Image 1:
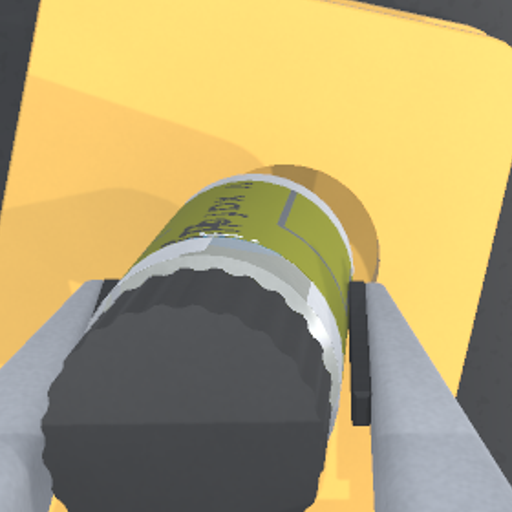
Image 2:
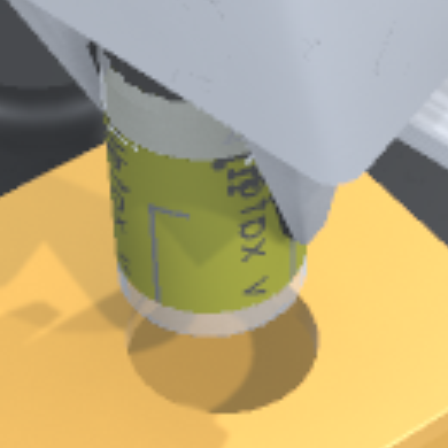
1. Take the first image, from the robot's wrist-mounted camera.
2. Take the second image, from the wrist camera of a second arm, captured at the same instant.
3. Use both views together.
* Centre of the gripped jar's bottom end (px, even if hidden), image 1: [257, 265]
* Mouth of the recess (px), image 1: [285, 257]
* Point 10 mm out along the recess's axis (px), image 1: [283, 276]
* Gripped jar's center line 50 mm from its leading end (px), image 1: [198, 404]
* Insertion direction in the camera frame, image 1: [0.01, -0.11, 0.99]
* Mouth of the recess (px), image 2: [222, 337]
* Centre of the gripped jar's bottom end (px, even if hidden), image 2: [212, 275]
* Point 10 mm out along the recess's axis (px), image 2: [223, 295]
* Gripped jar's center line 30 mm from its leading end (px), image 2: [206, 129]
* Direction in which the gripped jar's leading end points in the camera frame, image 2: [0.03, 0.64, 0.77]
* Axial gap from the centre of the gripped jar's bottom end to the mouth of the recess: 10.2 mm
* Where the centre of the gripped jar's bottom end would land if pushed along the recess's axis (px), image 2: [211, 318]
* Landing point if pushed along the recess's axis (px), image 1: [261, 246]
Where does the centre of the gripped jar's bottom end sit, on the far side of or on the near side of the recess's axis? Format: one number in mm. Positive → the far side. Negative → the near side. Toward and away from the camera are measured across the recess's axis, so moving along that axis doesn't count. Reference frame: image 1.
-1.1
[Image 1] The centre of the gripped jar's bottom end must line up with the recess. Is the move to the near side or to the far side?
Far side
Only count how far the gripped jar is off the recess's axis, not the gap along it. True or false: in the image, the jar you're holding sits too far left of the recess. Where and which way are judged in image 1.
True
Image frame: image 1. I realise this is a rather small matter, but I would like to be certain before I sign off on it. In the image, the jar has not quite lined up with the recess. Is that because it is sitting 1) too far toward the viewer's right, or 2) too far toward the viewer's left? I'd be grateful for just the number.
2
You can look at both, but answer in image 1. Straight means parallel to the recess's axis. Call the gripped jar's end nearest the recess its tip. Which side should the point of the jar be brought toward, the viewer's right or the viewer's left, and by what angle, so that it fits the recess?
The viewer's left, 4°
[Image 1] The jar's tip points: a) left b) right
b
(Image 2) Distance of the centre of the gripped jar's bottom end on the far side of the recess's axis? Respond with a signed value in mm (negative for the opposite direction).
3.8
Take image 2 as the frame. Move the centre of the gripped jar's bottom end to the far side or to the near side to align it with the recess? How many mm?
Near side, 3.8 mm
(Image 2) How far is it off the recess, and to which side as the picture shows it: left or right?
1.8 mm to the left
